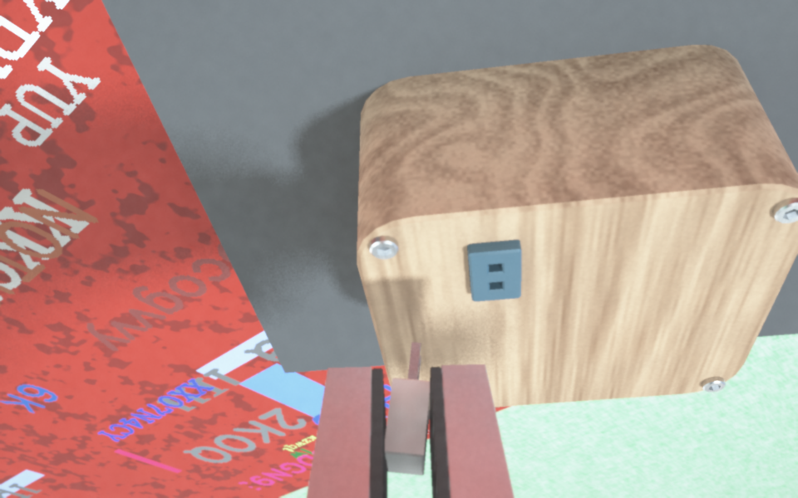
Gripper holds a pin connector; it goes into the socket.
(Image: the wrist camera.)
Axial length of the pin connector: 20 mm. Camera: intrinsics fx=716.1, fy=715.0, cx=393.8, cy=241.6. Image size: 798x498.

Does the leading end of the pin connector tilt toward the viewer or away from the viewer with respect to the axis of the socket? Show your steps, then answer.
If it were straight, the pin connector would be seen about 59° from end-on
It's seen about 66° from end-on
Its tail end leans 66 - 59 = 7° away from the viewer, so its leading end points toward the viewer
Answer: Toward
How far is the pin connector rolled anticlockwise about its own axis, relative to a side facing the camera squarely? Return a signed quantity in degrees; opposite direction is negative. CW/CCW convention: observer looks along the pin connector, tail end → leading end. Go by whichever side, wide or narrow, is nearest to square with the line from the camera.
+3
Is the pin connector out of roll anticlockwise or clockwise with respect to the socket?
Clockwise
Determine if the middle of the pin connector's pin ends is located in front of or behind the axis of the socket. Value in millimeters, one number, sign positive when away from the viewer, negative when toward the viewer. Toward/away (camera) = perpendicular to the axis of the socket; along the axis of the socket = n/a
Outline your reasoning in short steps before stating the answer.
Leading end at (416,350), socket at (495,278)
Gap along the axis ≈ 9.1 mm
Pushed straight in, it lands at (414,306)
Its miss has a component of 22.2 px away from the viewer
Scale that way ≈ 3.34 px/mm
Offset = 22.2 / 3.34 = 6.6 mm
Answer: +6.6
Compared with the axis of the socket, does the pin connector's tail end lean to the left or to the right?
Left
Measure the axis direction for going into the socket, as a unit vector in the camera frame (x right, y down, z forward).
[-0.01, -0.77, 0.64]
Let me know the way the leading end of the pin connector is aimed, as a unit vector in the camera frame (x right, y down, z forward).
[0.11, -0.84, 0.53]
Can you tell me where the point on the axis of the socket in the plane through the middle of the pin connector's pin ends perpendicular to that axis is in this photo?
(501,323)
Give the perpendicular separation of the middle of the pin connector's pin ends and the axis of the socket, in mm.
15.9 mm
